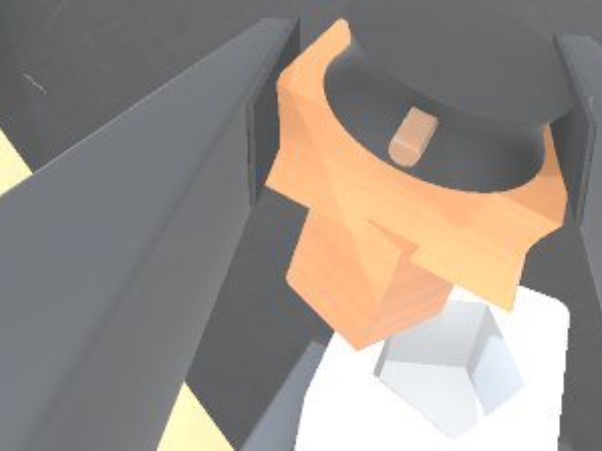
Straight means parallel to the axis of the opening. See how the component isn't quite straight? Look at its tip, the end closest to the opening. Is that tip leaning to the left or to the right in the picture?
Left

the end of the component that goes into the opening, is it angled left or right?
left

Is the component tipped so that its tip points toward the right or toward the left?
Its tip points toward the left.

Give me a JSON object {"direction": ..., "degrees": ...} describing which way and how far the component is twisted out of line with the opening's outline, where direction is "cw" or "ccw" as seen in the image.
{"direction": "cw", "degrees": 2}

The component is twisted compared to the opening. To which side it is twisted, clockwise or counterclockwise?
Clockwise

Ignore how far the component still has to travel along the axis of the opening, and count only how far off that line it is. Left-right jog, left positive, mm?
-18.5 mm

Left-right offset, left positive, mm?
18.5 mm
